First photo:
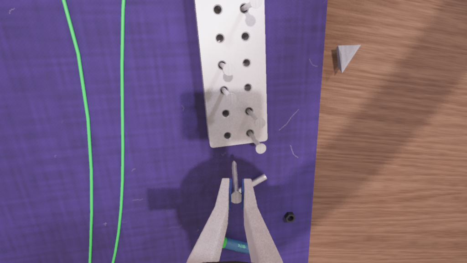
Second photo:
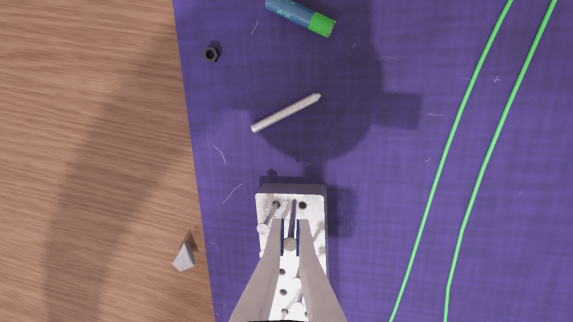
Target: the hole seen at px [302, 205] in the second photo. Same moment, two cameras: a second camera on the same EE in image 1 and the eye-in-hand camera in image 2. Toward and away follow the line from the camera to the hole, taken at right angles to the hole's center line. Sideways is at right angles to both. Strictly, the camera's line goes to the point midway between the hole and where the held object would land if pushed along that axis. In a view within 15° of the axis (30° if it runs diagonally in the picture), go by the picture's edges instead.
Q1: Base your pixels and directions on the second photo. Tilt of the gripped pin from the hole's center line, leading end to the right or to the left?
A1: Left
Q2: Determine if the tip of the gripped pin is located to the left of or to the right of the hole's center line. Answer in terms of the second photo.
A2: Left
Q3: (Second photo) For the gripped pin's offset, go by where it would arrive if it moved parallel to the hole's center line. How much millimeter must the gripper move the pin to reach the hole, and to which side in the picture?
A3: 6 mm to the right
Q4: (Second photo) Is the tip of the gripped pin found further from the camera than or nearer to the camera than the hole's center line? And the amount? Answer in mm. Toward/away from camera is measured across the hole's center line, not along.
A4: Nearer, 12 mm
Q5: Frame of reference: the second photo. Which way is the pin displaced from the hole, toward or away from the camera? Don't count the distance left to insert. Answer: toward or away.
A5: toward
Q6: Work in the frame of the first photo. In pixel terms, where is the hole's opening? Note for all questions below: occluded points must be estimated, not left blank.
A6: (227, 136)
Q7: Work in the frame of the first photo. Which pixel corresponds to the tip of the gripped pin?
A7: (233, 160)
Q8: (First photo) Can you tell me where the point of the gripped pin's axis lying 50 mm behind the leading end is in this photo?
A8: (236, 196)
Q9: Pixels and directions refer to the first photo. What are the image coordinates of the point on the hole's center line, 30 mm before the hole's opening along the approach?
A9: (233, 150)
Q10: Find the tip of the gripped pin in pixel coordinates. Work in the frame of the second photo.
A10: (294, 198)
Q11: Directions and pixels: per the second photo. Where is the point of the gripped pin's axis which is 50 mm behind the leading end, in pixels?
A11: (290, 243)
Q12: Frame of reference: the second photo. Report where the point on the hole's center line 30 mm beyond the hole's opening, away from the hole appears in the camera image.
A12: (294, 227)
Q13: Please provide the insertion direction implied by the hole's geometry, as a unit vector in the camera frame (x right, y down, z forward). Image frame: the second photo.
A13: [0.21, -0.31, 0.93]
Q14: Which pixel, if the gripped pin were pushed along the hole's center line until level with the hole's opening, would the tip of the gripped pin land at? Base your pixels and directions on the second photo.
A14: (299, 187)
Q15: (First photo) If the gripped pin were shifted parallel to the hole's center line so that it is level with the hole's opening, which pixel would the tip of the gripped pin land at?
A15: (230, 151)
